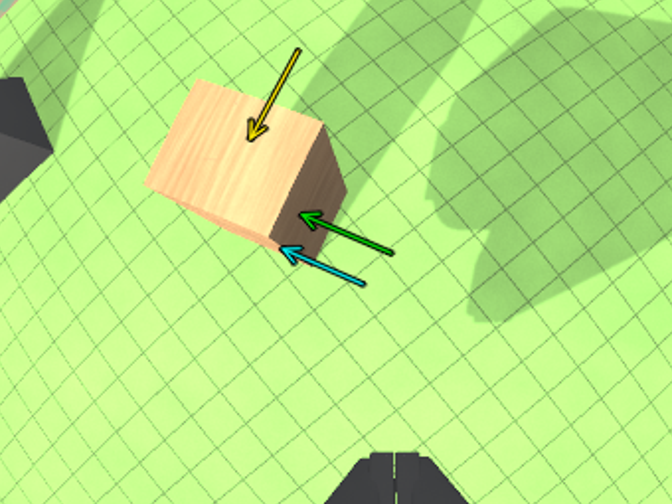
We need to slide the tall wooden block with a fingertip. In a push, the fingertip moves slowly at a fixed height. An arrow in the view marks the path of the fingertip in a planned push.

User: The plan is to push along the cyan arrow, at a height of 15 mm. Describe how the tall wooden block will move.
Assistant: It slides, and turns clockwise by about 35° (seen from above).
